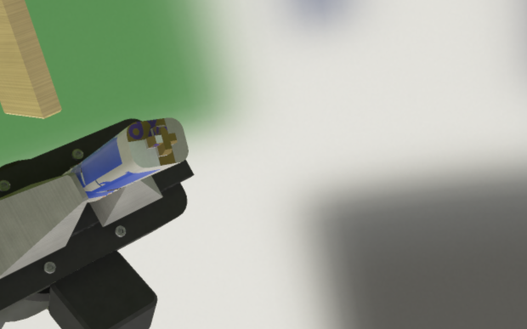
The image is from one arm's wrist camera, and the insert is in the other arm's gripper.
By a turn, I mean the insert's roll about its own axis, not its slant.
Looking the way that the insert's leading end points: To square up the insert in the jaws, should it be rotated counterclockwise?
No
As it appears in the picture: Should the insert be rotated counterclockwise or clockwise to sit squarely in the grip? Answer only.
Counterclockwise
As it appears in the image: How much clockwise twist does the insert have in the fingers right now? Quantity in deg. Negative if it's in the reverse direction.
13
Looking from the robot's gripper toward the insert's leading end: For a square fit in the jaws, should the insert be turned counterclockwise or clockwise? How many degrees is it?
Clockwise, 13°
